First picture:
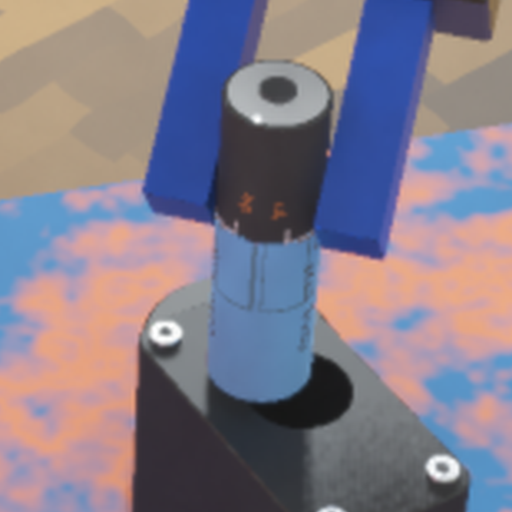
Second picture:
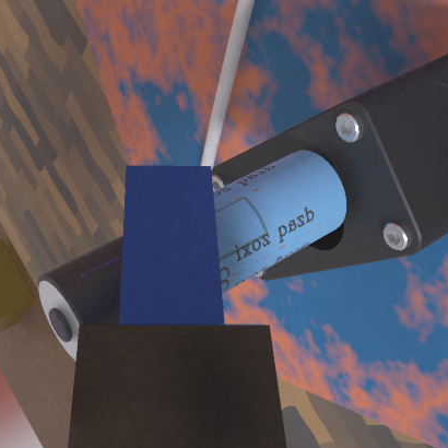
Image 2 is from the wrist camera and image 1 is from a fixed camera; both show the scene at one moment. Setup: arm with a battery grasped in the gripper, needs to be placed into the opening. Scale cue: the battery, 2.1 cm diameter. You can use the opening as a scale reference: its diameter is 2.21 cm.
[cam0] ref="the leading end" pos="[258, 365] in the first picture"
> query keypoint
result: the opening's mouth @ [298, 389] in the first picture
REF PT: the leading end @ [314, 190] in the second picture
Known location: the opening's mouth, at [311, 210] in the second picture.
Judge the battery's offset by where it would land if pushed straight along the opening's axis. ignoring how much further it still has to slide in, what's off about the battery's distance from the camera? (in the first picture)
it's too far
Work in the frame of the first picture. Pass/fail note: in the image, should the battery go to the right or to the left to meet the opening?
To the right
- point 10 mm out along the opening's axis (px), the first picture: [301, 352]
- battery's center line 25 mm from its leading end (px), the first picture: [265, 272]
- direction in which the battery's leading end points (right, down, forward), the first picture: [-0.02, 0.81, 0.58]
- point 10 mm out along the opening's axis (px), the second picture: [282, 226]
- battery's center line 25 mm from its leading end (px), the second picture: [236, 232]
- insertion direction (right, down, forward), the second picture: [0.79, -0.42, 0.44]
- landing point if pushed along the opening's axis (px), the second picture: [321, 187]
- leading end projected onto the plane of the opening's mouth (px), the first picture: [257, 374]
